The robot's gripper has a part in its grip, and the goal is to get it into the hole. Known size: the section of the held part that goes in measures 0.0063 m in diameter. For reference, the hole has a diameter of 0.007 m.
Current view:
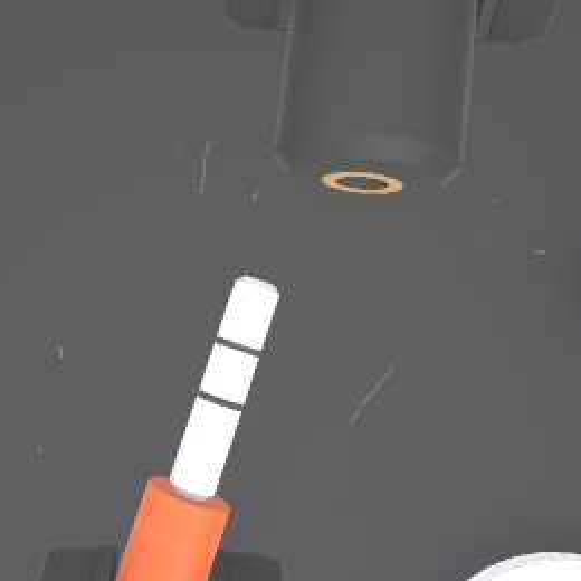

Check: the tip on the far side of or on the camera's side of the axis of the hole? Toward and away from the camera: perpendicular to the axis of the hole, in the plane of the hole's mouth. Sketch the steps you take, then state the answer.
Tip at (259, 281), hole at (362, 183)
Gap along the axis ≈ 14.3 mm
Pushed straight in, it lands at (272, 181)
Its miss has a component of 7.9 px away from the camera
Scale that way ≈ 1.79 px/mm
Offset = 7.9 / 1.79 = 4.4 mm
Answer: Far side
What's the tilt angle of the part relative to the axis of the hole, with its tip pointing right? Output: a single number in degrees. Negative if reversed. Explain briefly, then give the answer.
Tip at (259, 281)
30 mm back along its center line: (189, 493)
If it were straight, that would be at (231, 504)
The difference has a component of 42.4 px left
At about 7.48 px/mm, that's 42.4 / 7.48 = 5.7 mm
Its rear end leans asin(5.7 / 30) = 11° that way, so its tip points right
Answer: +11
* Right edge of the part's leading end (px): (274, 286)
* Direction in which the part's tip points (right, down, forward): [0.32, -0.94, 0.12]
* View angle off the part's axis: 85 degrees
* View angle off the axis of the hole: 76 degrees
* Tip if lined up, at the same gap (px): (350, 289)
